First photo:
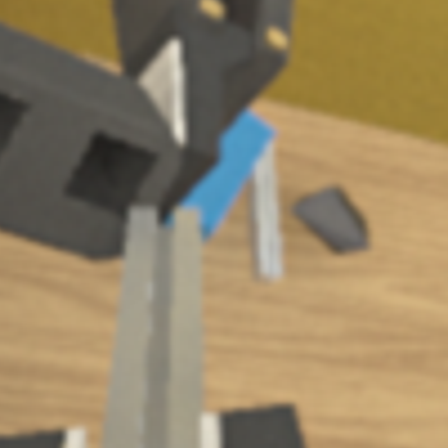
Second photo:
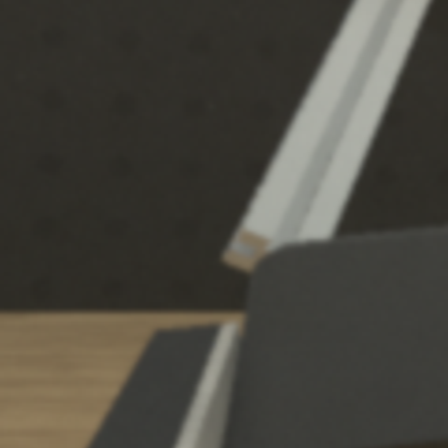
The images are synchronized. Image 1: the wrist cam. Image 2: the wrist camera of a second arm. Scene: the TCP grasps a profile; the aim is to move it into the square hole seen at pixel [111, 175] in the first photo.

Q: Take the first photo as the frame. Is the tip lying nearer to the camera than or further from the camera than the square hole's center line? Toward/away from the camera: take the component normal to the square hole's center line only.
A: Further

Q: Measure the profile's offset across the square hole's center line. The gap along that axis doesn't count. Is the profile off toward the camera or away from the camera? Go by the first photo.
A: away from the camera
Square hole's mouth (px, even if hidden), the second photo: [348, 268]

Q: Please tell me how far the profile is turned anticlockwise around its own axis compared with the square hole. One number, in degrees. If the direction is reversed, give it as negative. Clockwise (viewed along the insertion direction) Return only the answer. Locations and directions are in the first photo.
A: 28

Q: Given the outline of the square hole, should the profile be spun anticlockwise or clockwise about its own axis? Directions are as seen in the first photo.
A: Clockwise
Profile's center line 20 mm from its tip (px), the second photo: [331, 127]

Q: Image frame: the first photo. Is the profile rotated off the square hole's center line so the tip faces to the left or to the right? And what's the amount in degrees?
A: 13° right

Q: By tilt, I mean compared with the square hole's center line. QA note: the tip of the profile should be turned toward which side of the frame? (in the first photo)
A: Left
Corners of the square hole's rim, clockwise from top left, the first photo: [96, 132], [159, 156], [125, 218], [61, 195]
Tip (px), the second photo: [270, 260]
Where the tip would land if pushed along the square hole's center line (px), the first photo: [158, 226]

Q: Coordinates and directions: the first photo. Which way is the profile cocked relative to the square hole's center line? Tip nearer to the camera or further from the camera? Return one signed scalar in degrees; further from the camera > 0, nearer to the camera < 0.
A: 8
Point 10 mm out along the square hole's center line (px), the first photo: [125, 207]
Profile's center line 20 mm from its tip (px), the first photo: [161, 313]
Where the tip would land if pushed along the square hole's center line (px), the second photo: [265, 293]

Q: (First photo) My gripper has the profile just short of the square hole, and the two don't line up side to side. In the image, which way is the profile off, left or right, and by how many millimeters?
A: Right, 3.0 mm

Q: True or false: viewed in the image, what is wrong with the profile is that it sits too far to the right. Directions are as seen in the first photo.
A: True
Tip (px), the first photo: [165, 239]
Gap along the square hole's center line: 4.1 mm
